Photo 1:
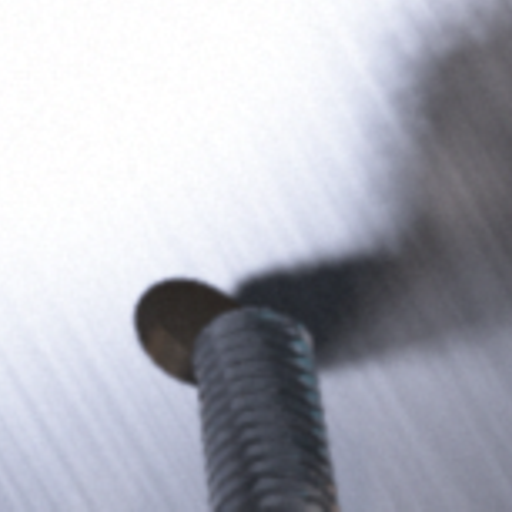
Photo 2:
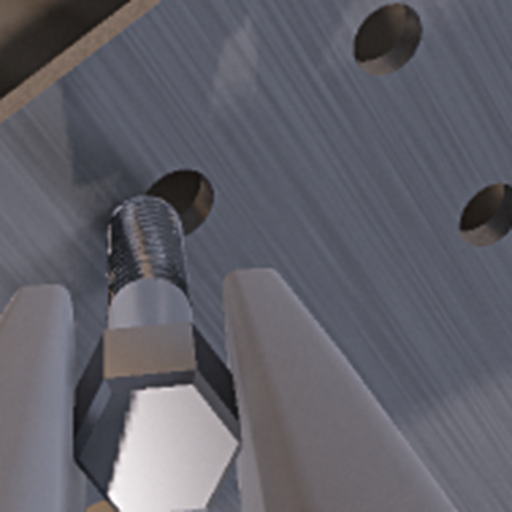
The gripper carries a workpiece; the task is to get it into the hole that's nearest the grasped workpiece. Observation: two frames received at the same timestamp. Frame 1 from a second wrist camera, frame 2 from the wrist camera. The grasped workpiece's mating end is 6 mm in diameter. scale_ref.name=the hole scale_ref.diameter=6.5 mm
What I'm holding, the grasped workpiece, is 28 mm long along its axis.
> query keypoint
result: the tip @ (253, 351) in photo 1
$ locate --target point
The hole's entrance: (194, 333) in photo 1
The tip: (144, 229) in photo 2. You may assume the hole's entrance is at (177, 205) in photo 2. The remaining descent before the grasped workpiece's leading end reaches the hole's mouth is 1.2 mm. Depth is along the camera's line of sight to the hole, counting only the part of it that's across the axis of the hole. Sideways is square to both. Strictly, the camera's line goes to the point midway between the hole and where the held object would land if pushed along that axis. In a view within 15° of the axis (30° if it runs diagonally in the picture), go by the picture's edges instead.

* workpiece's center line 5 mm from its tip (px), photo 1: (264, 433)
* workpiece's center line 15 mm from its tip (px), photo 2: (151, 332)
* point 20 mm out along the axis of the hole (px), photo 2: (295, 364)
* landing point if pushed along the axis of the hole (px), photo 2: (139, 221)
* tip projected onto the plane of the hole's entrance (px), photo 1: (259, 336)
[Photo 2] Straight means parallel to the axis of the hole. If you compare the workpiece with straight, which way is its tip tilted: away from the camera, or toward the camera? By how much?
Away from the camera, 18 degrees
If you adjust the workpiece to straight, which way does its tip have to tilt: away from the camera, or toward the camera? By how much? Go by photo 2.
Toward the camera, 18 degrees
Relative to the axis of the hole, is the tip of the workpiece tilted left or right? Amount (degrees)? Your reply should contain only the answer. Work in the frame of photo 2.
13° right
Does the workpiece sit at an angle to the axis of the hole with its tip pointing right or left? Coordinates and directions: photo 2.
right
